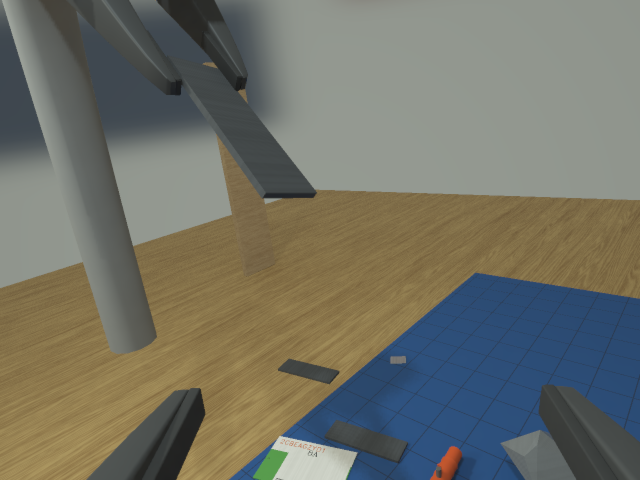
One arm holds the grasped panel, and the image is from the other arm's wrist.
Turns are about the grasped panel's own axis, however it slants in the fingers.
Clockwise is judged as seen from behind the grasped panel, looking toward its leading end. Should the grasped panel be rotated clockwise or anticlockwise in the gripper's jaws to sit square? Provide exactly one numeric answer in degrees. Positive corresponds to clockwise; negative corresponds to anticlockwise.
17

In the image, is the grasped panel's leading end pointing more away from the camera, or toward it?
Toward
